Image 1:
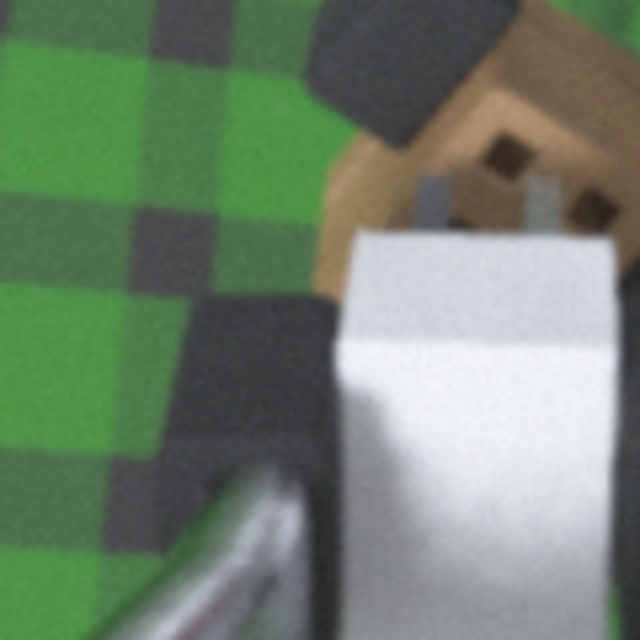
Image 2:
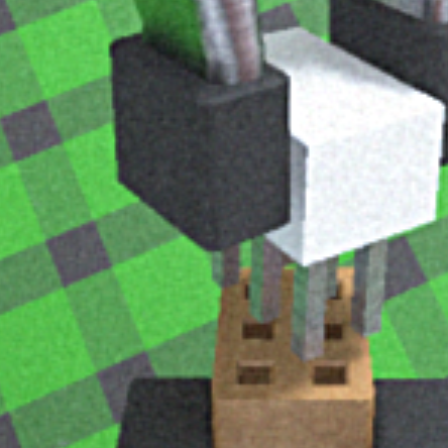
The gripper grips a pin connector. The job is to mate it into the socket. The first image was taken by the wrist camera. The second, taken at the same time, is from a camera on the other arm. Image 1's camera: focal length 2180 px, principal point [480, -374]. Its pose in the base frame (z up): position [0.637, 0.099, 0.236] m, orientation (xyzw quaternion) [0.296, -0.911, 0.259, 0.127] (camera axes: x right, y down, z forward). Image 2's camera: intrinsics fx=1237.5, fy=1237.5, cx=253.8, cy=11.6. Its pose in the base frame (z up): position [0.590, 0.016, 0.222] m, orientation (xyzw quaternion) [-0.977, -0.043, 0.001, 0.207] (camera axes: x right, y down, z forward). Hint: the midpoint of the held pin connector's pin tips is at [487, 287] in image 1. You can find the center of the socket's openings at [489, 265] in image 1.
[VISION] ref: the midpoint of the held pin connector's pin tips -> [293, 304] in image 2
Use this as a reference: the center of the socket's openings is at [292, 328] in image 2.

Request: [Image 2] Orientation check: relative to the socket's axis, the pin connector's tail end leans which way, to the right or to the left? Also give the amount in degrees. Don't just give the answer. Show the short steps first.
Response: Leading end at [293, 304]
20 mm back along its center line: [300, 145]
If it were straight, that would be at [292, 145]
The difference has a component of 7.5 px to the right
At about 9.32 px/mm, that's 7.5 / 9.32 = 0.8 mm
Its tail end leans asin(0.8 / 20) = 2° that way, so its leading end points to the left
Answer: 2° right

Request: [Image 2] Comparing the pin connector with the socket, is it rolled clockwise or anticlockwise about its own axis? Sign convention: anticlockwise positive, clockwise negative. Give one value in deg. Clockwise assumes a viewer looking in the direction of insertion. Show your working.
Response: Across its leading end, its midline runs from [255, 318] to [329, 290]
Matched to the socket, that would run from [247, 302] to [339, 306]
So it's rolled about 35° anticlockwise
Answer: 35

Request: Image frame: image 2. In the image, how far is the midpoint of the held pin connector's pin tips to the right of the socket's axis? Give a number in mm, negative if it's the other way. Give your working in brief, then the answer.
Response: Leading end at [293, 304], socket at [292, 328]
Gap along the axis ≈ 3.2 mm
Pushed straight in, it lands at [293, 328]
Its miss has a component of 1.2 px to the right
Scale that way ≈ 8.77 px/mm
Offset = 1.2 / 8.77 = 0.1 mm
Answer: 0.1

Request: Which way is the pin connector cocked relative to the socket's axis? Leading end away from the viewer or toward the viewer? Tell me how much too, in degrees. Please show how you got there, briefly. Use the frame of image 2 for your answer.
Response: If it were straight, the pin connector would be seen about 56° from end-on
It's seen about 56° from end-on
Its tail end leans 56 - 56 = 0°
Answer: 0°
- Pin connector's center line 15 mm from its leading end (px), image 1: [481, 405]
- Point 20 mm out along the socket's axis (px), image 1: [491, 426]
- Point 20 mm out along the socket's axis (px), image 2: [291, 172]
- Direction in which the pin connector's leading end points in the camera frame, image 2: [-0.03, 0.93, 0.35]
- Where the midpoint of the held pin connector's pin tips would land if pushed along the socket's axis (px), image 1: [487, 264]
